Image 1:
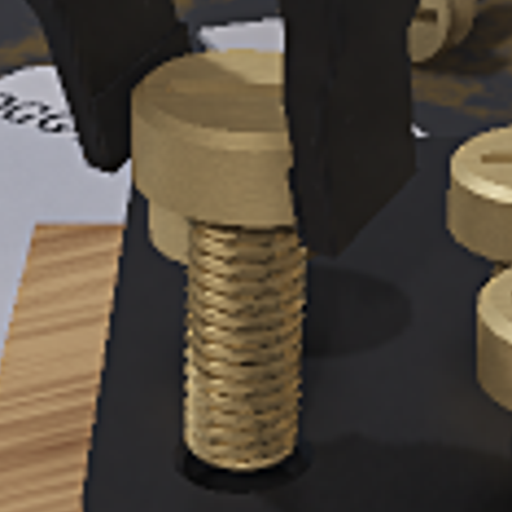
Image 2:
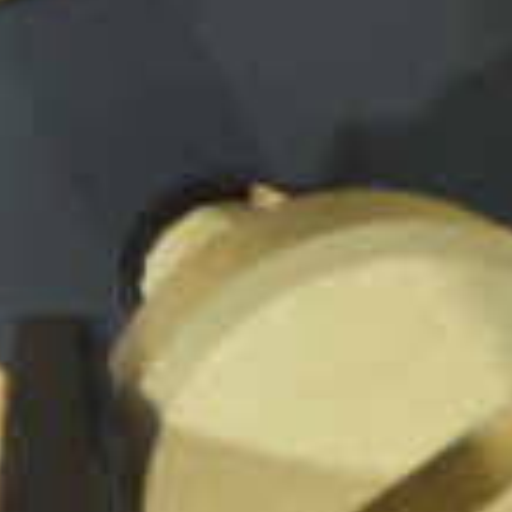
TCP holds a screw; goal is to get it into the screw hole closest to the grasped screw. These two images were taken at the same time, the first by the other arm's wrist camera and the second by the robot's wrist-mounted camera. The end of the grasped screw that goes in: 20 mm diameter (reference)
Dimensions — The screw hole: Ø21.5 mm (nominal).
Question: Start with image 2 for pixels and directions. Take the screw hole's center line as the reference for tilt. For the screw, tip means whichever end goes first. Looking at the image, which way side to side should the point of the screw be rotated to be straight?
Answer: Right

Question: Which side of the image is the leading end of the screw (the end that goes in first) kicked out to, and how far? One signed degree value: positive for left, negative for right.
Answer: 3°

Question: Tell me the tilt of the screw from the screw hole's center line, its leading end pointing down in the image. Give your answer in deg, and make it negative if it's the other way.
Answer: 1

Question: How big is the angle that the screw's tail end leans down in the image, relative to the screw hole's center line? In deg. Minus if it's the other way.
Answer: -1
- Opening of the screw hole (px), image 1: [243, 454]
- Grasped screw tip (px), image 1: [241, 441]
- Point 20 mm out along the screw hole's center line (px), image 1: [240, 354]
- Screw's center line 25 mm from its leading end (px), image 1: [244, 316]
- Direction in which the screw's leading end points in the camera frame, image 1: [-0.06, 0.87, 0.50]
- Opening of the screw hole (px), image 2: [230, 278]
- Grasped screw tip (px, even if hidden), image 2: [232, 287]
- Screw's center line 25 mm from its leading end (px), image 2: [279, 347]
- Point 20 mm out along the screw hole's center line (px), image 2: [253, 324]
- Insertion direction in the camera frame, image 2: [0.11, -0.18, 0.98]
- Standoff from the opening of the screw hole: 3 mm
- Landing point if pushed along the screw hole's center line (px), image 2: [229, 281]
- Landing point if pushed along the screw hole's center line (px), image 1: [241, 455]
